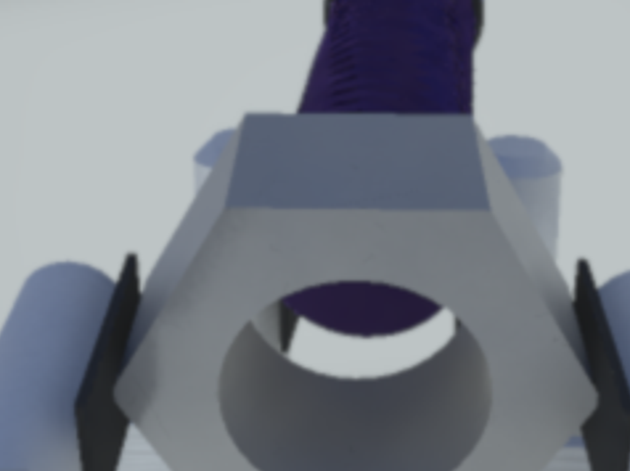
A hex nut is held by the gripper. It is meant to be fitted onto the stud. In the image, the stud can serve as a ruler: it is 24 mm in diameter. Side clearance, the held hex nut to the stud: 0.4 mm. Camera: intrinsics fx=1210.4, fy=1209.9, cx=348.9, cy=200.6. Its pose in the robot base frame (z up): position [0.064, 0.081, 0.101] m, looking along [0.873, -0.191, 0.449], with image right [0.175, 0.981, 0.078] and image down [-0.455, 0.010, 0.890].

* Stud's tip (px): (362, 254)
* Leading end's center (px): (356, 281)
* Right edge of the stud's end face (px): (460, 271)
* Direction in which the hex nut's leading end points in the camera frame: [0.01, -0.46, 0.89]
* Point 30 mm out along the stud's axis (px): (332, 427)
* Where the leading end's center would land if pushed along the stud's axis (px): (361, 253)

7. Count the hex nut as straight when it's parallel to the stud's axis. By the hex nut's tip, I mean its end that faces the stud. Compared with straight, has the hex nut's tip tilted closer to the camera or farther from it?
Farther from the camera.

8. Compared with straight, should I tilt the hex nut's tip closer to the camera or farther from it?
Closer to the camera.

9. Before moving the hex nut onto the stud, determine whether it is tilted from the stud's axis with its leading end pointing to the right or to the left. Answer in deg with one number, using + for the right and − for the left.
-5

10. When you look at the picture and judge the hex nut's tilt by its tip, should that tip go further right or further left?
The tip should go further right.

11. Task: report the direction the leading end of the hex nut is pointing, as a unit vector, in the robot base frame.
[0.99, -0.16, -0.01]

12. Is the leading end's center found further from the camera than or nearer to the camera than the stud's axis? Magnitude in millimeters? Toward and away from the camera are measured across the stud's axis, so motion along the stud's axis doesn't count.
0.0 mm

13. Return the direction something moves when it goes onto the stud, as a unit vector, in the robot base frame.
[1.00, -0.08, -0.02]

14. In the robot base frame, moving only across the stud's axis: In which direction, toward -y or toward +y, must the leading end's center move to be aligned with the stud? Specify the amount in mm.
+y, 0.1 mm

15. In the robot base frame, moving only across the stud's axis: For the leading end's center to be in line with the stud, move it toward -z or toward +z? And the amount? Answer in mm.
+z, 0.1 mm
